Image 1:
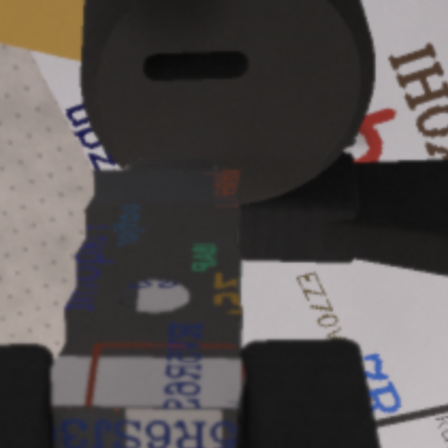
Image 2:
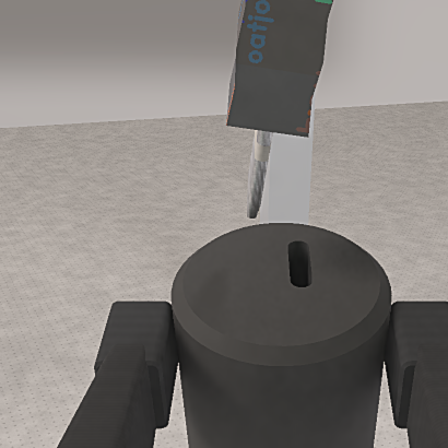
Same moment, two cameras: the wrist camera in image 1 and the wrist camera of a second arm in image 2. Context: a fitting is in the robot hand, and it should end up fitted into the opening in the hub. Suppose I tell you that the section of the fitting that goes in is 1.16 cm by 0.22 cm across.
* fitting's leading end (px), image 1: (171, 163)
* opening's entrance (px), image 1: (195, 66)
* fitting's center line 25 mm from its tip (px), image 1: (164, 249)
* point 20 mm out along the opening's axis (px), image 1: (202, 147)
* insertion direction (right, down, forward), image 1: [0.00, -0.60, 0.80]
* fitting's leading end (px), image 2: (251, 205)
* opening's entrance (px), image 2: (299, 263)
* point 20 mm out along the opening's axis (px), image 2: (302, 161)
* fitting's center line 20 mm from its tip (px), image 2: (270, 91)
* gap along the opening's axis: 9.8 mm
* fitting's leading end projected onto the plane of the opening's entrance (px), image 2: (252, 252)
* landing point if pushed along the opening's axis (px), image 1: (169, 123)
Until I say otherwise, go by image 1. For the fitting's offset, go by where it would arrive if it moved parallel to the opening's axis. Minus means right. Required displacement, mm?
-3.7 mm
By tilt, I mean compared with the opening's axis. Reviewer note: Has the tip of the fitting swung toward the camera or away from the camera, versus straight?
The tip has swung 9° away from the camera.
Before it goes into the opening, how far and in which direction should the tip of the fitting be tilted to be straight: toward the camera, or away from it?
9° toward the camera
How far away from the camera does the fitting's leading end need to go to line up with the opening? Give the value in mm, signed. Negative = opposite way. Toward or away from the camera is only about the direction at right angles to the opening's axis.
-7.9
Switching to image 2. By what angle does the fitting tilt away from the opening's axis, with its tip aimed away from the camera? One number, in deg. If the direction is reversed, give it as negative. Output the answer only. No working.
-3
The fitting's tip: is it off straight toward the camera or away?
Toward, by 3°.
